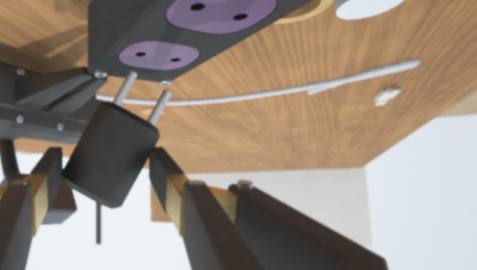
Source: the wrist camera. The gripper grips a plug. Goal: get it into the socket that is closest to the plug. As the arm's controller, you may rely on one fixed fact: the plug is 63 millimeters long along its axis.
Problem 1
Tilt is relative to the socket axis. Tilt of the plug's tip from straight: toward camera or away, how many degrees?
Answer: Toward, 4°
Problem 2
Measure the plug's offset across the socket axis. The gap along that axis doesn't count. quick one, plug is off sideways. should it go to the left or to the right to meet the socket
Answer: to the right
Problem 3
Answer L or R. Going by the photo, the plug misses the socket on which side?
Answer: L
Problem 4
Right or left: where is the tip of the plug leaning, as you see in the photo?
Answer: right
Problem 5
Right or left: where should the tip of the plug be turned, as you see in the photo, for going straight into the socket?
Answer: left
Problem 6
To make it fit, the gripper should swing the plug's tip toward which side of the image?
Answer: Left
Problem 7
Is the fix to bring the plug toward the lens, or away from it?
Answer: Toward the lens, 3 mm.
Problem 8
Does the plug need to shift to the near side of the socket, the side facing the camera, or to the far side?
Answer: near
